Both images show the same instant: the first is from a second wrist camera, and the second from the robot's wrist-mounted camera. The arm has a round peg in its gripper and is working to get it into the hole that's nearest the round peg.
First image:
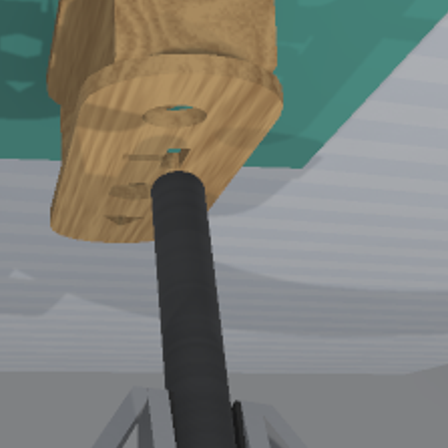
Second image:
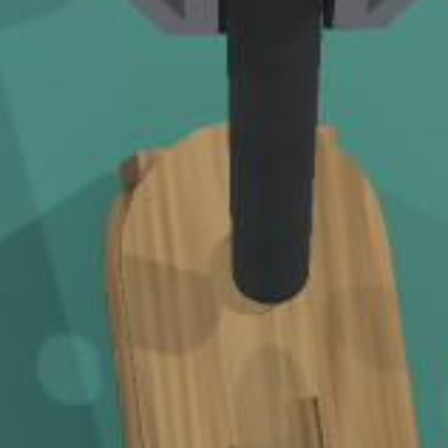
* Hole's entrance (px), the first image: (174, 116)
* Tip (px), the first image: (177, 192)
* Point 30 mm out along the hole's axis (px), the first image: (182, 322)
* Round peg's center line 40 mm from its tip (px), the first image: (199, 412)
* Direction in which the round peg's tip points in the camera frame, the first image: [-0.12, -0.76, 0.64]
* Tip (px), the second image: (270, 270)
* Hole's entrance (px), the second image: (252, 270)
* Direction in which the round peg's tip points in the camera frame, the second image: [-0.03, 0.65, 0.76]
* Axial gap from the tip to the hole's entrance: 0.0112 m
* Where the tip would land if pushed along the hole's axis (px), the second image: (252, 269)
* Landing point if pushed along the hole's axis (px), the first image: (175, 116)
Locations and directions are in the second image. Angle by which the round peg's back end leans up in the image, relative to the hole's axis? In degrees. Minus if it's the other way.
32
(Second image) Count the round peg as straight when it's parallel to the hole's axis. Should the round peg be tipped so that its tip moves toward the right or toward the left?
Its tip should move toward the left.
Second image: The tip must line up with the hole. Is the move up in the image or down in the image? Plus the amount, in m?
Down, 0.0002 m
